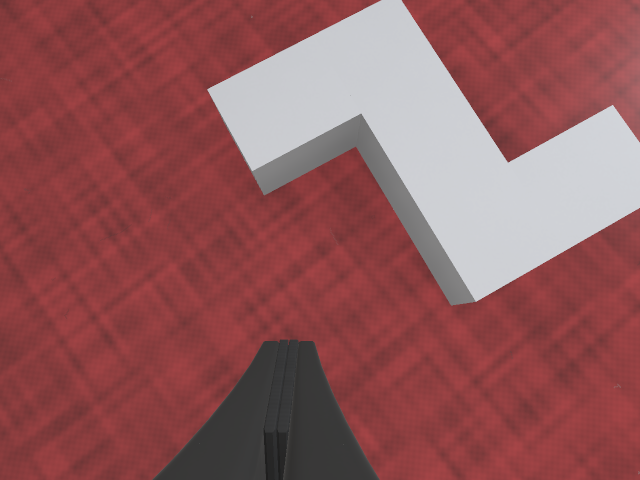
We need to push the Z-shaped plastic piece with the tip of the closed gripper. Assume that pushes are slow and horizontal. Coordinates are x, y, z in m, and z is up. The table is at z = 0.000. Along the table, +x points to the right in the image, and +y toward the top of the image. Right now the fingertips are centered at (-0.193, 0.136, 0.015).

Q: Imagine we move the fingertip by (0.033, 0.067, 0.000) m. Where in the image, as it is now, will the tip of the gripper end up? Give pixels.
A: (405, 128)

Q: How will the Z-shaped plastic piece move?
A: It slides, and turns clockwise by about 10° (seen from above).
